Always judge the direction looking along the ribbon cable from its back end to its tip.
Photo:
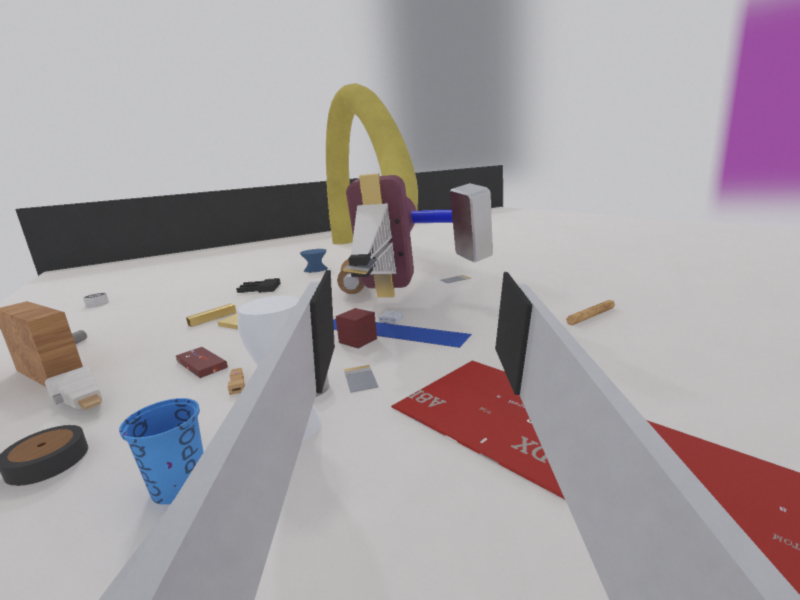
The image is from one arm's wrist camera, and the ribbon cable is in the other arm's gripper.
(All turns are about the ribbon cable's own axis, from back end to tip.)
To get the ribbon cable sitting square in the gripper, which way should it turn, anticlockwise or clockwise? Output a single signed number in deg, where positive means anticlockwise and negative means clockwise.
-8.8

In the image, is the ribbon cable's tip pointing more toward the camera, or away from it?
toward

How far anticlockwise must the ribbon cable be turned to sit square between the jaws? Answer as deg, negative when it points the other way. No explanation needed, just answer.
-8.8
